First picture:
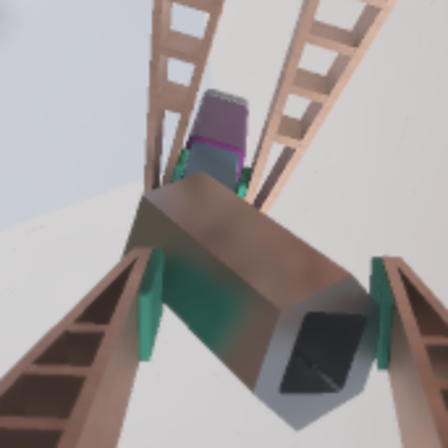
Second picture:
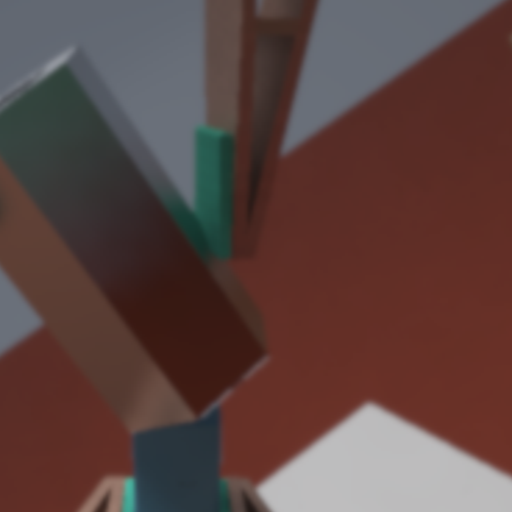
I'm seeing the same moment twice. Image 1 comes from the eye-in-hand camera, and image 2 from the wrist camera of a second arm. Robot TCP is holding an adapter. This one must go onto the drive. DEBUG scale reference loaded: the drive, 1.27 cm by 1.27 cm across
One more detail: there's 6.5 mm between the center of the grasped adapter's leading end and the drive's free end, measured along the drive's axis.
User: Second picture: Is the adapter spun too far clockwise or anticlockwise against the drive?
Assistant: clockwise

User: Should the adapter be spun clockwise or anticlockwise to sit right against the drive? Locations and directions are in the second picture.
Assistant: anticlockwise

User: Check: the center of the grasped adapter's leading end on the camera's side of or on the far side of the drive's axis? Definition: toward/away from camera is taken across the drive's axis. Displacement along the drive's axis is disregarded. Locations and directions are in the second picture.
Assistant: camera's side

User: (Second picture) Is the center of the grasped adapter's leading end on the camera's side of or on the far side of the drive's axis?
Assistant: camera's side

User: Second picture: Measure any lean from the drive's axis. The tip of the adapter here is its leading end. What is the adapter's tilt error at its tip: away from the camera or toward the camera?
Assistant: The tip is off by 3° away from the camera.

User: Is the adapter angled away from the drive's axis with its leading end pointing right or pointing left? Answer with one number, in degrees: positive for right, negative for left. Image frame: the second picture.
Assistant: +34

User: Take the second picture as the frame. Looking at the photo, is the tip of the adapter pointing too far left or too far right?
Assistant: It's pointing too far right.
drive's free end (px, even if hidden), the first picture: (194, 240)
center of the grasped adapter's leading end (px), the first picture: (180, 232)
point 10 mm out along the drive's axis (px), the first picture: (190, 258)
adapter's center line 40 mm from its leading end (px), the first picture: (302, 335)
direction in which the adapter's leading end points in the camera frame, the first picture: [-0.55, -0.25, 0.80]
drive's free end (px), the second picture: (177, 405)
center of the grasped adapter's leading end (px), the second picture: (199, 373)
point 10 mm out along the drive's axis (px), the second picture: (177, 342)
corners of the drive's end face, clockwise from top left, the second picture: (135, 386), (218, 386), (221, 425), (131, 425)
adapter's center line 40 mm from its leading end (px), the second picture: (28, 140)
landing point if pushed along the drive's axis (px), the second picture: (198, 414)
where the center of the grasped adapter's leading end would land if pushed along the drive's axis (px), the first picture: (183, 221)

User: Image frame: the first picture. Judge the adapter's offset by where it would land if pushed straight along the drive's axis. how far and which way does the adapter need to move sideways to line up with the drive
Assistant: 3 mm right

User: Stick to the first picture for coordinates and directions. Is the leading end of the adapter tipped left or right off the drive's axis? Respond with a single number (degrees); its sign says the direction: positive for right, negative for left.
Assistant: -34

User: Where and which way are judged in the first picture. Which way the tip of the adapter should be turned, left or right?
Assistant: It should be turned to the right.
